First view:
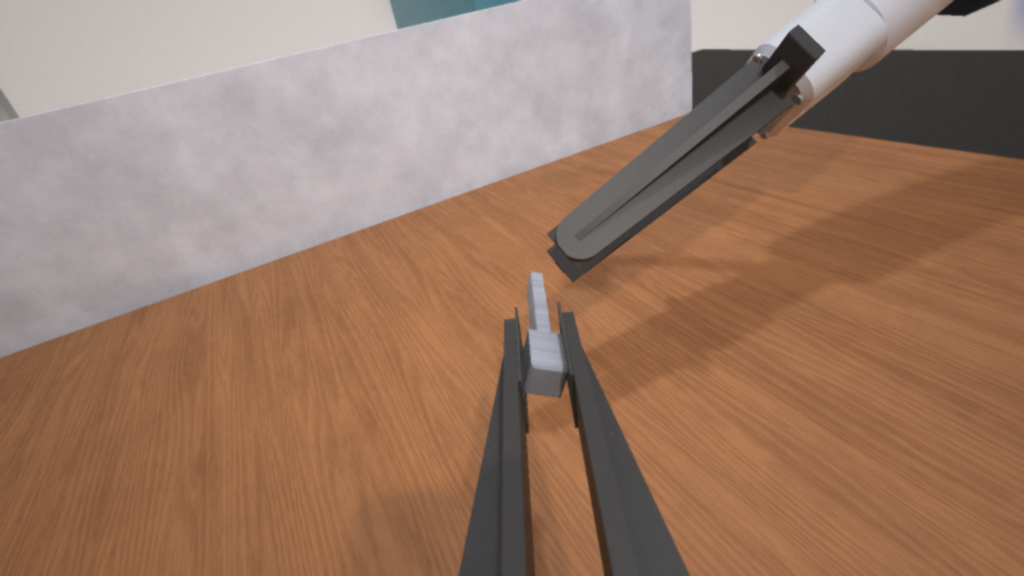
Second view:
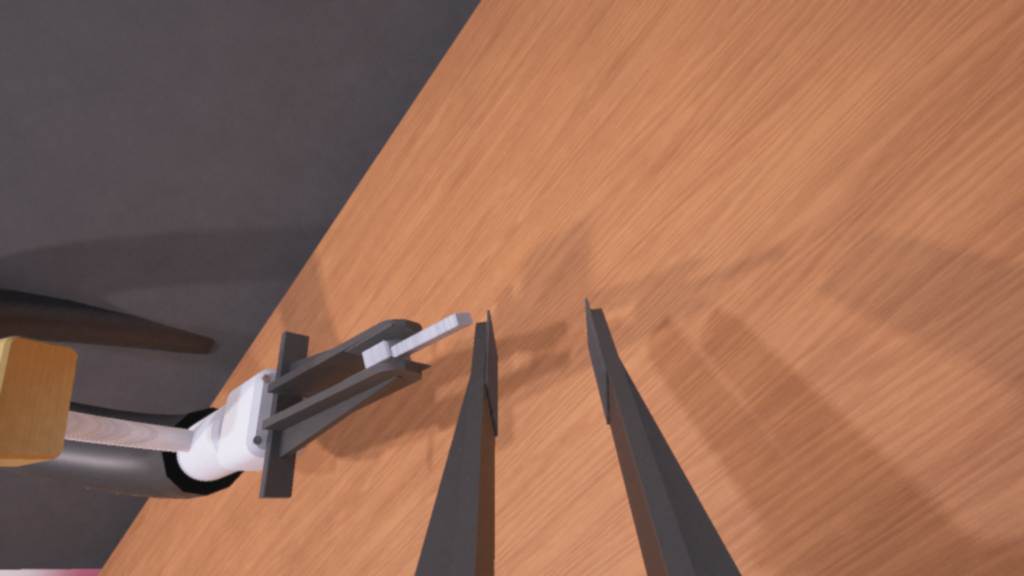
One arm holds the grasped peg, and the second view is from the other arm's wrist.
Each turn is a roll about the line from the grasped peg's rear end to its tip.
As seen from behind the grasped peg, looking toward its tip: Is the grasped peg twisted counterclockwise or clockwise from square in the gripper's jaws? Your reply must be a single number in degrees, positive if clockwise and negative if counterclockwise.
18.3
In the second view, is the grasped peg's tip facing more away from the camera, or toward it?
toward
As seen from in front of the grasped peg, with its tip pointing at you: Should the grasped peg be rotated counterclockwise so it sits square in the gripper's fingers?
no
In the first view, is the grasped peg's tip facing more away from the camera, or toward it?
away
